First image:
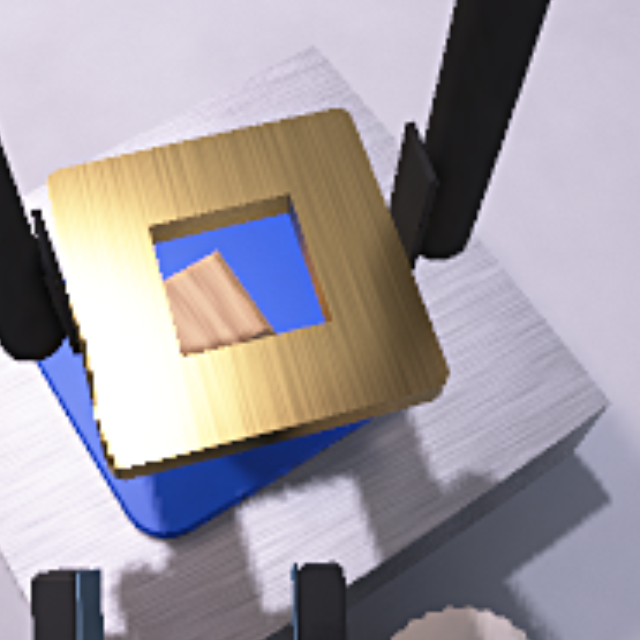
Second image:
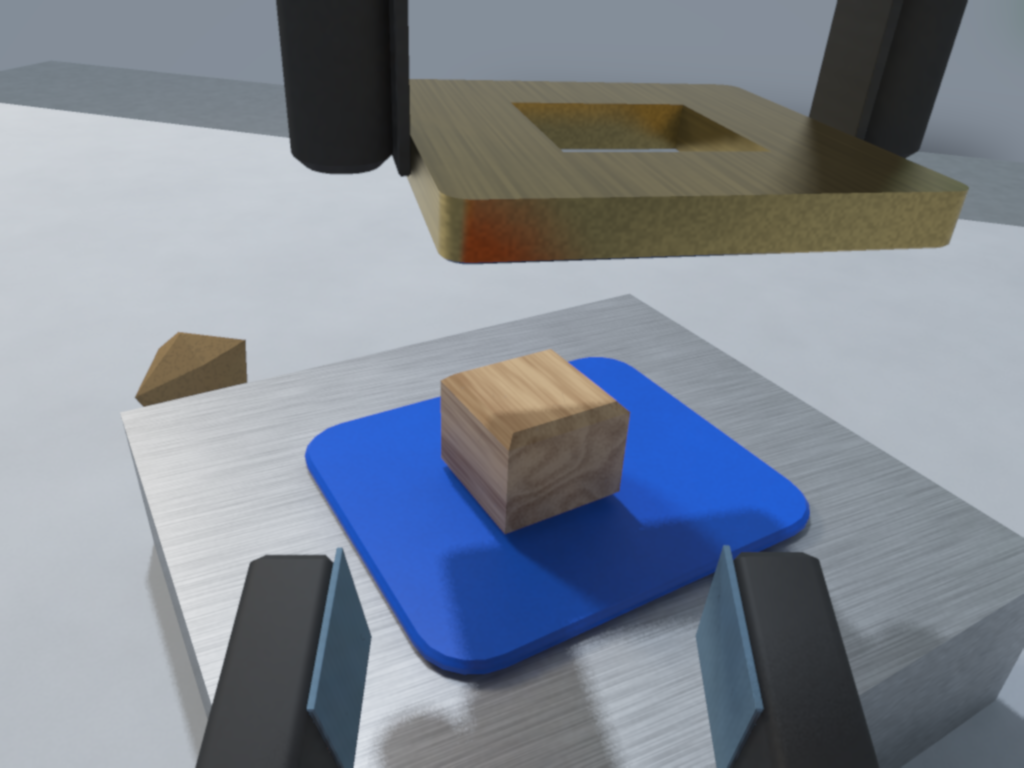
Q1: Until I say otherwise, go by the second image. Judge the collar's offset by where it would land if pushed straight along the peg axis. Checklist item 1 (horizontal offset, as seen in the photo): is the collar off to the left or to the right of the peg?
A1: Right

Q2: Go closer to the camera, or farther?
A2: Farther.
